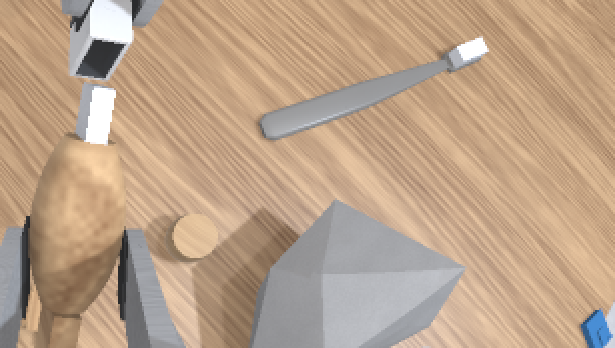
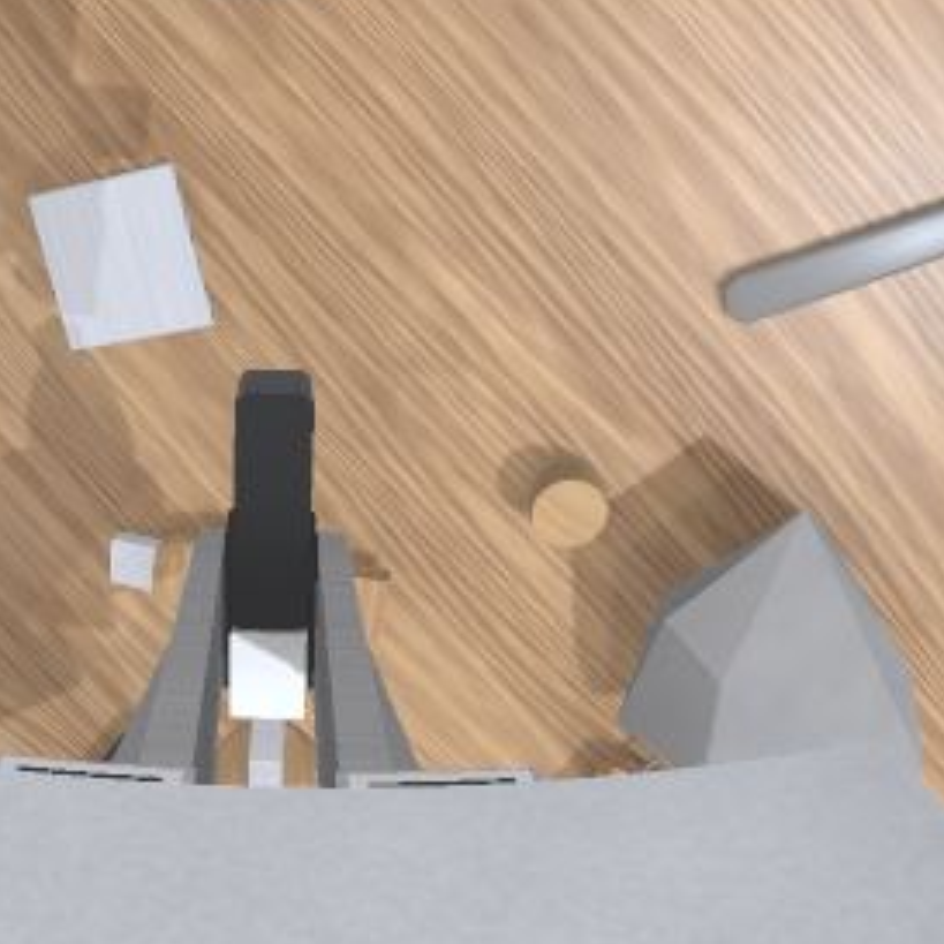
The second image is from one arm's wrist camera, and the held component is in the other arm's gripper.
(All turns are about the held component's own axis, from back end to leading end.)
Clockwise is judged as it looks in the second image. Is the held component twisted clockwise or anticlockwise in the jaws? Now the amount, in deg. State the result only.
Anticlockwise, 9.9°
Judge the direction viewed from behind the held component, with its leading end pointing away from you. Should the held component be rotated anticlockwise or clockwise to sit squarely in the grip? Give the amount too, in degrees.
Anticlockwise, 9.9°
